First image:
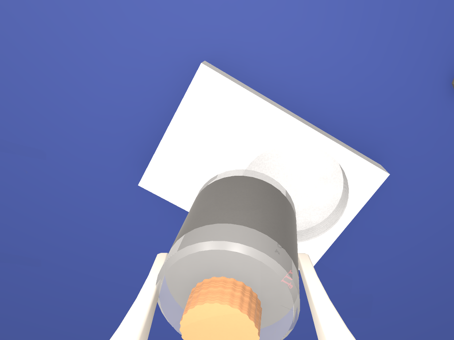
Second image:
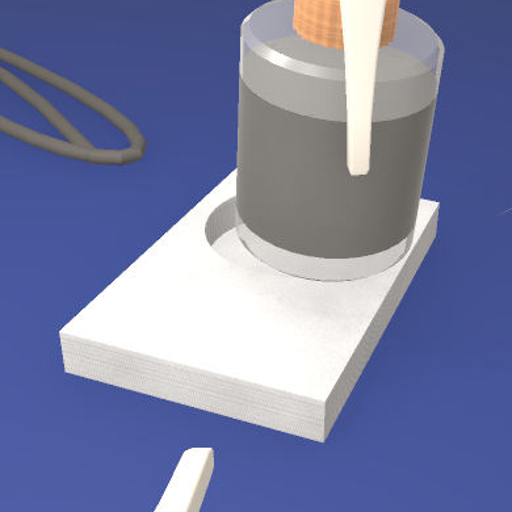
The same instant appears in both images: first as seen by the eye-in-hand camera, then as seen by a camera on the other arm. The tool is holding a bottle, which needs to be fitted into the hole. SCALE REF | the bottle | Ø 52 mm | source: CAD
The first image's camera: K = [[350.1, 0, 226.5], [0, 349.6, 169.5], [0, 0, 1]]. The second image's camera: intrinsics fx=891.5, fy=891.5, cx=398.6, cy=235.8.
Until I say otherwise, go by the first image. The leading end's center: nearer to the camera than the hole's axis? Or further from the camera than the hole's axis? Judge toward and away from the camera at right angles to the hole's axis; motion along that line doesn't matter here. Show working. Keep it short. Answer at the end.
The first image: leading end at x=244, y=214, hole at x=292, y=196
The second image: leading end at x=324, y=230, hole at x=298, y=227
Let g be the gap along the axis, d the offset away from the first image's camera, and s the offset to the right in the first image
s ≈ -26.0 mm
In the first image it looks 3.6 mm out along the axis: 0.45 g + 0.88 d + 0.13 s = 3.6
In the second image it looks -1.0 mm out along the axis: 0.86 g + 0.13 d + 0.49 s = -1.0
Solving: g = 13.5 mm, d = 1.0 mm
So: further
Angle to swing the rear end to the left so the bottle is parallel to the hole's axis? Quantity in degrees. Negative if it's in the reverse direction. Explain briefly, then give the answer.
Leading end at x=244, y=214
50 mm back along its center line: x=230, y=280
If it were straight, that would be at x=241, y=277
The difference has a component of 11.9 px to the left
At about 2.6 px/mm, that's 11.9 / 2.6 = 4.6 mm
Its rear end leans asin(4.6 / 50) = 5° that way, so its leading end points to the right
So: -5
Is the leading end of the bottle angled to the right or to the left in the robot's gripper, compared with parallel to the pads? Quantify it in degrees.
8° right
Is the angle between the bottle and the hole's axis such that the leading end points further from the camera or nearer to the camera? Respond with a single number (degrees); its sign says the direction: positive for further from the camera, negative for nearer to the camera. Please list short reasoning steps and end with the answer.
Leading end at x=244, y=214
50 mm back along its center line: x=230, y=280
If it were straight, that would be at x=241, y=277
The difference has a component of 2.8 px further from the camera
At about 2.14 px/mm, that's 2.8 / 2.14 = 1.3 mm
Its rear end leans asin(1.3 / 50) = 1° that way, so its leading end points nearer to the camera
So: -1
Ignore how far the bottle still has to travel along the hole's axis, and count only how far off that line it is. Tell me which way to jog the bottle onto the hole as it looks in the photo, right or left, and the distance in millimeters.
Right, 26.0 millimeters
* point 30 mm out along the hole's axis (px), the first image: x=299, y=224
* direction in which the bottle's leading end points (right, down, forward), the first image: [0.15, -0.40, 0.90]
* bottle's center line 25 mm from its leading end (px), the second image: x=332, y=157
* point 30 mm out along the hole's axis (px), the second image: x=299, y=142
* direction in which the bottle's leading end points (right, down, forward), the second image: [-0.13, 0.81, 0.57]
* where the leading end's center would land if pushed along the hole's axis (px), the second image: x=323, y=268
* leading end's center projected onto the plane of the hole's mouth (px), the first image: x=244, y=202
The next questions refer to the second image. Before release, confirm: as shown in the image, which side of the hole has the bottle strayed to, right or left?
Right
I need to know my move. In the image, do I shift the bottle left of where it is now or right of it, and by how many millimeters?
Left of it, 8.3 mm
